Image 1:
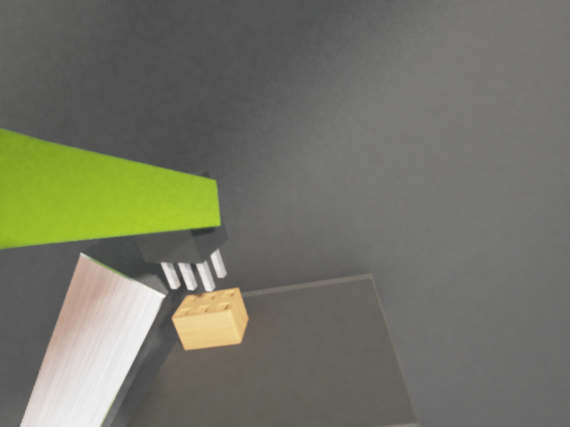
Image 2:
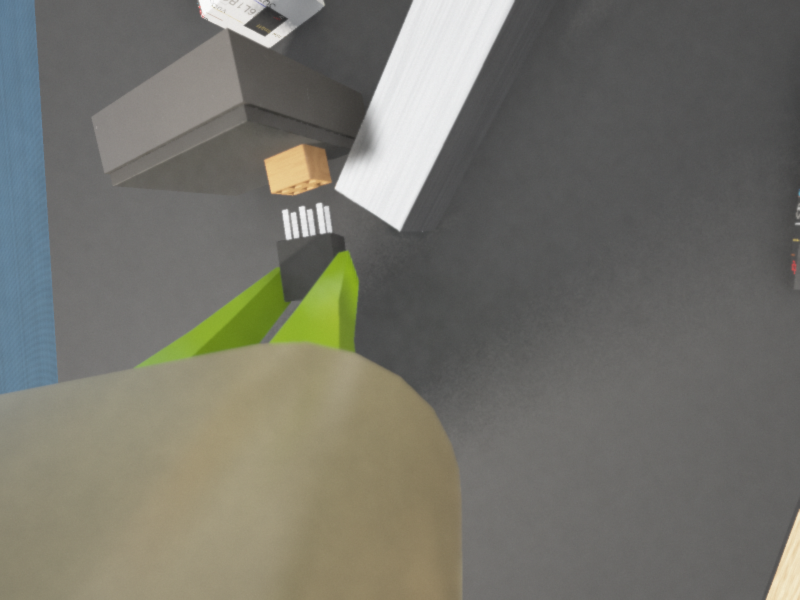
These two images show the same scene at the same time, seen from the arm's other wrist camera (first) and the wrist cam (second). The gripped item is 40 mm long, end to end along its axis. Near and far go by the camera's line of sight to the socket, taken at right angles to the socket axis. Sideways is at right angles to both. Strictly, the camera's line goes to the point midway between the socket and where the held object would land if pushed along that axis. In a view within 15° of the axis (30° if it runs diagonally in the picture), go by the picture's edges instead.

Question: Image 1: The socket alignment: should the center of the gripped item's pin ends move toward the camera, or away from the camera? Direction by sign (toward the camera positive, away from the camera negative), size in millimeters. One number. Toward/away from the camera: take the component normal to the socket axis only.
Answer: 0.4
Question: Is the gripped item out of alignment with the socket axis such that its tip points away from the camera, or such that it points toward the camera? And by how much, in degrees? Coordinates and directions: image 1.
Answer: Away, 4°
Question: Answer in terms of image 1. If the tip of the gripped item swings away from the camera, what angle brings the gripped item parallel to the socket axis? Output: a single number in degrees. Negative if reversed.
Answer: -4
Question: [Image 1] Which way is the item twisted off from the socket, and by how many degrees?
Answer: Clockwise, 16°
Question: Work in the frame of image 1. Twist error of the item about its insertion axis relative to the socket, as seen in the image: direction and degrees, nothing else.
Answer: clockwise 16°
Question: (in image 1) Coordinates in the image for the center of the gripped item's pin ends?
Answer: [199, 281]
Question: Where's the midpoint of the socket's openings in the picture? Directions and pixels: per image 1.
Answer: [206, 302]
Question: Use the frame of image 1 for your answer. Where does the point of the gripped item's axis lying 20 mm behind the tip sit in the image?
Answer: [182, 234]
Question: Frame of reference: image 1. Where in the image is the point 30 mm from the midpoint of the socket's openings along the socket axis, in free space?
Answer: [181, 232]
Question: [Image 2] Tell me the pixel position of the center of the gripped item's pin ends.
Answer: [306, 208]
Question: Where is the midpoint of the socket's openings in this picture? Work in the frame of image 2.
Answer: [301, 187]
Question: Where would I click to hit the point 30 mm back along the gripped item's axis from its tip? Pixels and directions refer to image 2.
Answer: [316, 275]
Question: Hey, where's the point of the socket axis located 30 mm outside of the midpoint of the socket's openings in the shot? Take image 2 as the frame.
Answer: [315, 254]
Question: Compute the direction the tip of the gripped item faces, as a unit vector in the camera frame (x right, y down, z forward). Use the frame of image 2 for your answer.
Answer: [-0.14, -0.99, -0.01]
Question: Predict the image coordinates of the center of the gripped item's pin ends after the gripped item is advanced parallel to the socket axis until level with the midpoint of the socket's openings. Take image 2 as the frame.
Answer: [302, 187]
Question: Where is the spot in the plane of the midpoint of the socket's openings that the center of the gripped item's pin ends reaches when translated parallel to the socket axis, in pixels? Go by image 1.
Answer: [206, 302]
